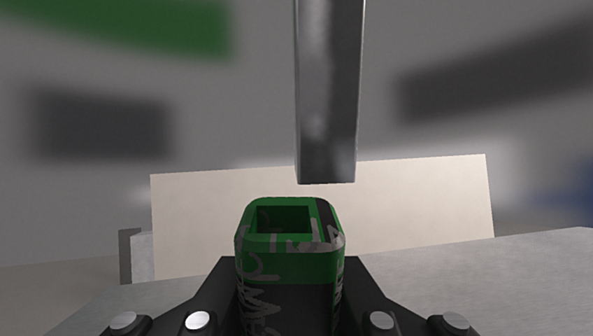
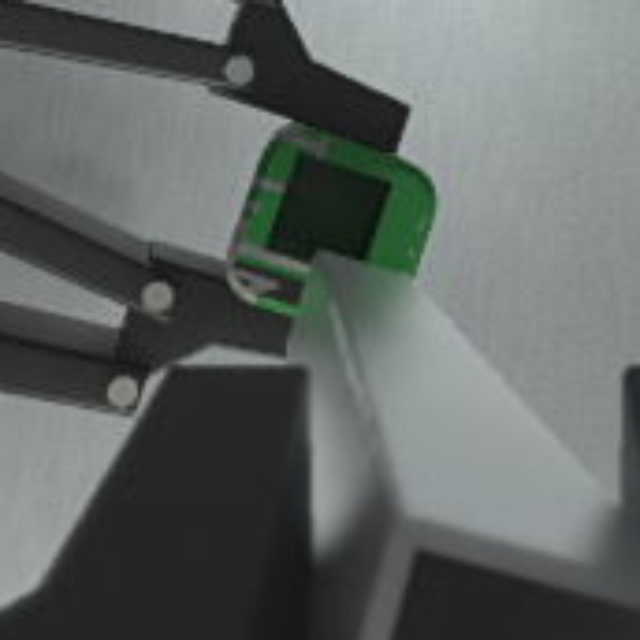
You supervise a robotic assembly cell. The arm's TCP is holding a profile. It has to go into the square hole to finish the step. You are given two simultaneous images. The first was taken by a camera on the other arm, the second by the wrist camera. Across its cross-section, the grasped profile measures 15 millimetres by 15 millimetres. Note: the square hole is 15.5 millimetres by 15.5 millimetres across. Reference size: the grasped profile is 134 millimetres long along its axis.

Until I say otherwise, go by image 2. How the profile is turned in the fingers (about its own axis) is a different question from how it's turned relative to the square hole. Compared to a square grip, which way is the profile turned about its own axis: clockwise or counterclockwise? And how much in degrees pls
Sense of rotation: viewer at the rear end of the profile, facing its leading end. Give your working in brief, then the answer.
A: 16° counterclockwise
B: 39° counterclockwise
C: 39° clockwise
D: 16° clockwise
Across its leading end, its midline runs from (299, 300) to (399, 329)
Square in the fingers, that would run from (297, 316) to (401, 314)
So it's rolled about 16° clockwise
=> D
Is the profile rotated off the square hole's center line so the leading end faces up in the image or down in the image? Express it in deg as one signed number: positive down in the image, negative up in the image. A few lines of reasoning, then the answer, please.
Leading end at (349, 315)
50 mm back along its center line: (374, 379)
If it were straight, that would be at (369, 393)
The difference has a component of 14.0 px up in the image
At about 9.85 px/mm, that's 14.0 / 9.85 = 1.4 mm
Its rear end leans asin(1.4 / 50) = 2° that way, so its leading end points down in the image
=> 2
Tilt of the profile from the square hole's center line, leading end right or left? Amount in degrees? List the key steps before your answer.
Leading end at (349, 315)
50 mm back along its center line: (374, 379)
If it were straight, that would be at (369, 393)
The difference has a component of 4.5 px right
At about 9.43 px/mm, that's 4.5 / 9.43 = 0.5 mm
Its rear end leans asin(0.5 / 50) = 1° that way, so its leading end points left
=> 1° left
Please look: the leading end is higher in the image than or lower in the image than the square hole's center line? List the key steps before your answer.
Leading end at (349, 315), square hole at (328, 216)
Gap along the axis ≈ 9.9 mm
Pushed straight in, it lands at (346, 304)
Its miss has a component of 88.7 px down in the image
Scale that way ≈ 6.79 px/mm
Offset = 88.7 / 6.79 = 13.1 mm
=> Lower
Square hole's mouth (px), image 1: (281, 217)
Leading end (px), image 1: (322, 174)
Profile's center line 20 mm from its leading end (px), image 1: (323, 100)
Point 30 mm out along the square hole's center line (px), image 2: (335, 237)
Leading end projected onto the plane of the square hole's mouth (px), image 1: (321, 206)
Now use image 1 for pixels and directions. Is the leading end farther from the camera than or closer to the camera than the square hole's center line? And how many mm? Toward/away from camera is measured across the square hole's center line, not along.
7.5 mm farther
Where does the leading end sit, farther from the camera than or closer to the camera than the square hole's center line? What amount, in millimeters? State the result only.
7.5 mm farther
